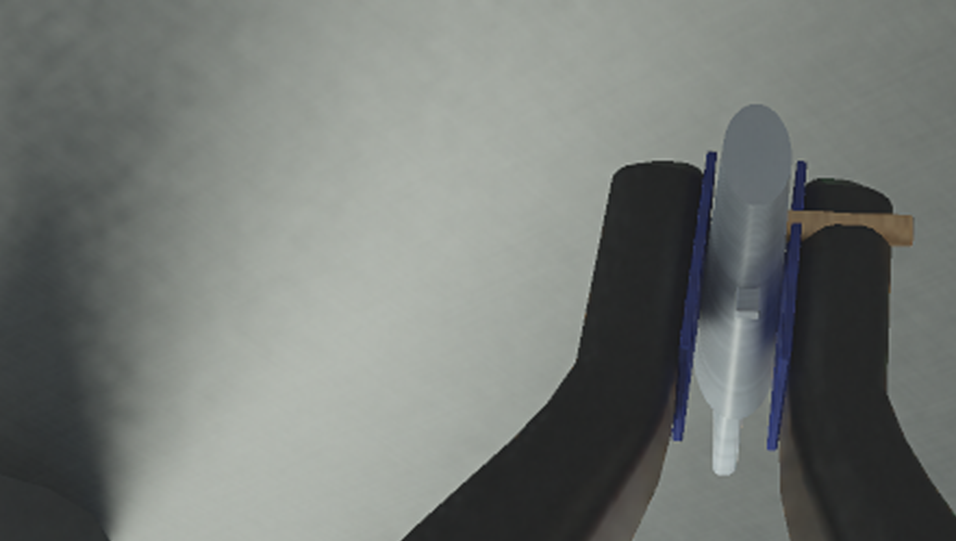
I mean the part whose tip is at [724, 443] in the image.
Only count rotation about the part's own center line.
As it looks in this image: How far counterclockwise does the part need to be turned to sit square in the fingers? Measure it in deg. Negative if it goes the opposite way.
-5
